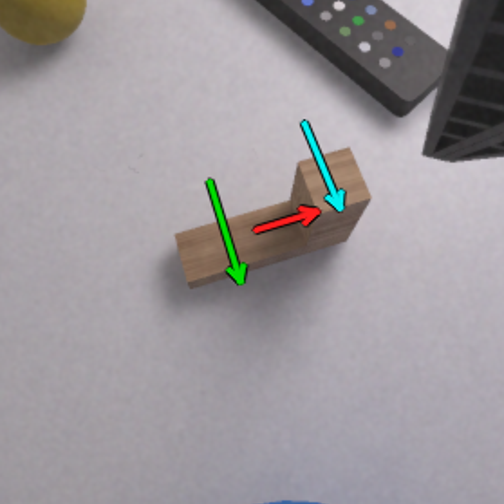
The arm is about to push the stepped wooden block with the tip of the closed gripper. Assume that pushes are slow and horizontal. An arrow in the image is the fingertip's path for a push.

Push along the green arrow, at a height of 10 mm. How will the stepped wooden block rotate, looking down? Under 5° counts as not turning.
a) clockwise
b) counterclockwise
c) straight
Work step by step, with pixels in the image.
The push goes from (209, 181) to (240, 281).
In the image, it goes mostly down.
The center of mass is at (290, 221). Projected to the push's height, it's at (288, 229).
The push's line passes left of the center of mass.
Pushing down, left of the center of mass, turns it counterclockwise.
Answer: b
